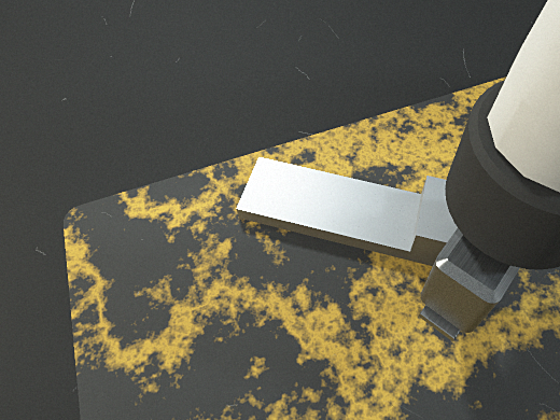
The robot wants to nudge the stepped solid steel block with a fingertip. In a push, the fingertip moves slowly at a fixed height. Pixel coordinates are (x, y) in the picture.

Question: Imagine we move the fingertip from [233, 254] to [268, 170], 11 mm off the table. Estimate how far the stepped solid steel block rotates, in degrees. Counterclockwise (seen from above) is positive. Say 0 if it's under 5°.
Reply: -25

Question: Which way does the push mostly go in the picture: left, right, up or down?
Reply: up
